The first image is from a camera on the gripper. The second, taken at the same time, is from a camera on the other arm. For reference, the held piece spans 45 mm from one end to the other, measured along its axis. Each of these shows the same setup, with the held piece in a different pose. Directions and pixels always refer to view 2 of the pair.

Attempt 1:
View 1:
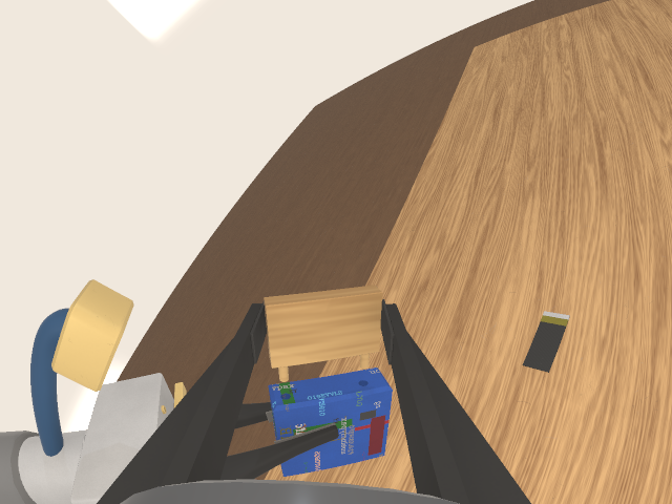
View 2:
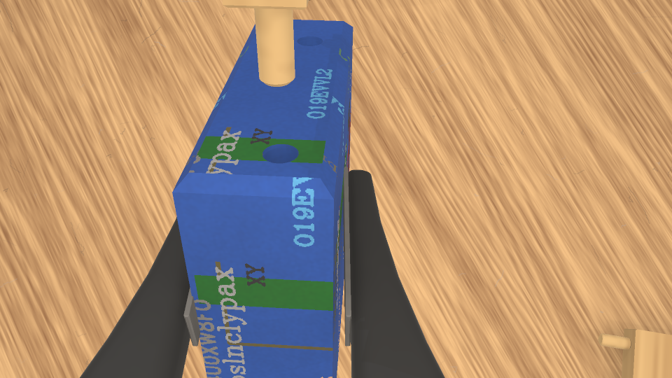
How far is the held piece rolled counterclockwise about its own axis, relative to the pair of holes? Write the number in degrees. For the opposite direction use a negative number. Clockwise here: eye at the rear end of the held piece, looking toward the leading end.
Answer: 0

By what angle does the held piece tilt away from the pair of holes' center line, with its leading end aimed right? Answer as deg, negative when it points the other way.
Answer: 0

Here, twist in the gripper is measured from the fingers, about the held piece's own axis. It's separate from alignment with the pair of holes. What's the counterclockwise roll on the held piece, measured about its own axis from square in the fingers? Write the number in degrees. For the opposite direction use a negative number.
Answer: 16

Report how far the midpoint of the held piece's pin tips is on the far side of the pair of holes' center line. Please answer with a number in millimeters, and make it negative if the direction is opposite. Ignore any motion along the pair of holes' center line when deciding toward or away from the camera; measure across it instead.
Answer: 0

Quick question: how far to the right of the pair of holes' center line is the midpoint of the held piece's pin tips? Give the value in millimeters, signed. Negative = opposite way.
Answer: 0

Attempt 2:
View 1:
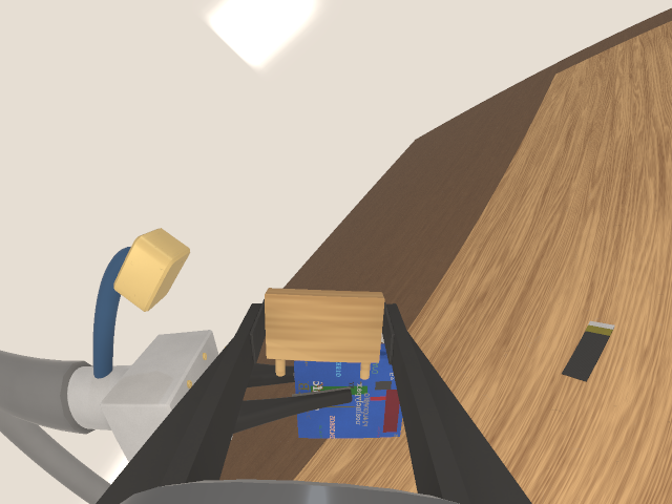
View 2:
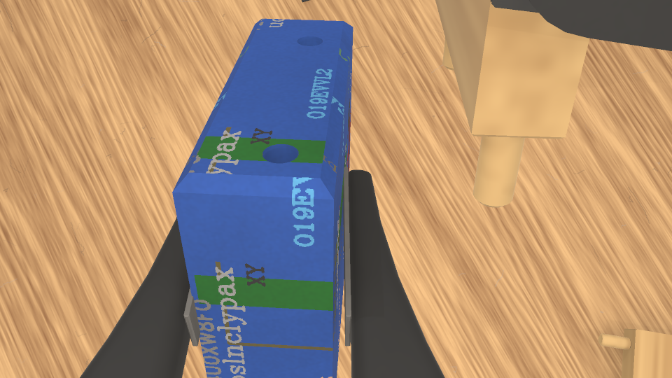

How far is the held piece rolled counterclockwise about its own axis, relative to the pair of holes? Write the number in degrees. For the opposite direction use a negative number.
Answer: 0

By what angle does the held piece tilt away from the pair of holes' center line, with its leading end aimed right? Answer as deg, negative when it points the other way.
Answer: 0

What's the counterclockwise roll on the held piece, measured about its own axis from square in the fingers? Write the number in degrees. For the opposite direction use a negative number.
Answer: 0

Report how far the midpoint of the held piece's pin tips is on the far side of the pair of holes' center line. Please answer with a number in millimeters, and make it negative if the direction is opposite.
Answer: -12

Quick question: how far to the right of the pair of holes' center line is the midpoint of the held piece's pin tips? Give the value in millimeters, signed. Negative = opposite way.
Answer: 28

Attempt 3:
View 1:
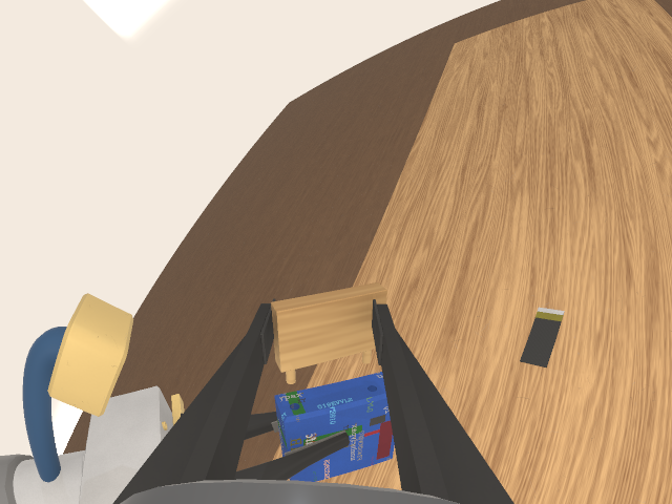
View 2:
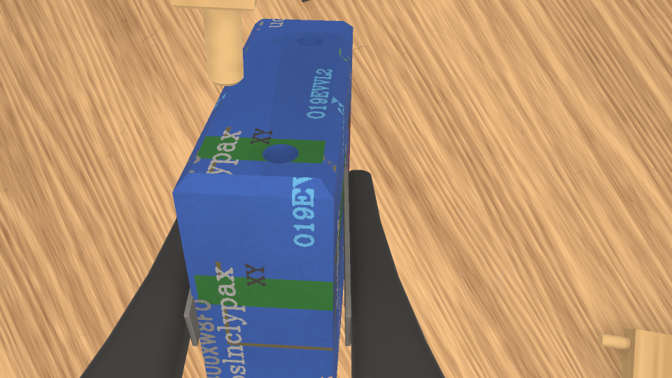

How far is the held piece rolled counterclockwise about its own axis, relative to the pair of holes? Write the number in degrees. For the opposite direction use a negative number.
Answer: 4

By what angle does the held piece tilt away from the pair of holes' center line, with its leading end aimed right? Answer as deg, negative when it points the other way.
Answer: -3

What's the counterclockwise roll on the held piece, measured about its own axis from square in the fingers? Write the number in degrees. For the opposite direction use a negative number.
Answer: 25

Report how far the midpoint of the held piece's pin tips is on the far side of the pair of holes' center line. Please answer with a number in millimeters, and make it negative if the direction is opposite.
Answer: 2

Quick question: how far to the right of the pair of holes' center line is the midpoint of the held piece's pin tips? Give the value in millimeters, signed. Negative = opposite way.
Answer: -8
